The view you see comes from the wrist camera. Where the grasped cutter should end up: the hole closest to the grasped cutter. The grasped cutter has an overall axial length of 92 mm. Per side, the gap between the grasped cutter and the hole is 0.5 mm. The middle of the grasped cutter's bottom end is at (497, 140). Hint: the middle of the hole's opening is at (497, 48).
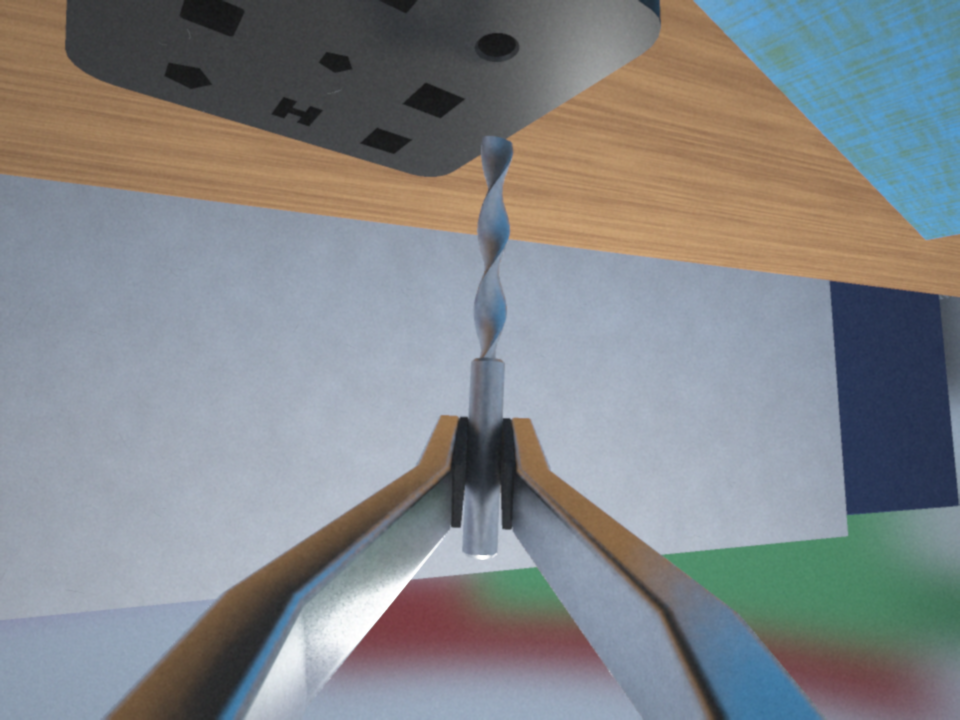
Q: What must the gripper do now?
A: Tilt the grasped cutter's tail end 2° right, pivoting on its leading end. Shift the grasped cutter 5.3 mm to the near side. Then push it straight in.
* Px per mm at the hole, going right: 4.5
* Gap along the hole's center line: 19.2 mm
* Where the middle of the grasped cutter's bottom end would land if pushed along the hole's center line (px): (497, 62)
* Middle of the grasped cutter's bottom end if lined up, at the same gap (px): (497, 129)
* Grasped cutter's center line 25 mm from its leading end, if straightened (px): (497, 246)
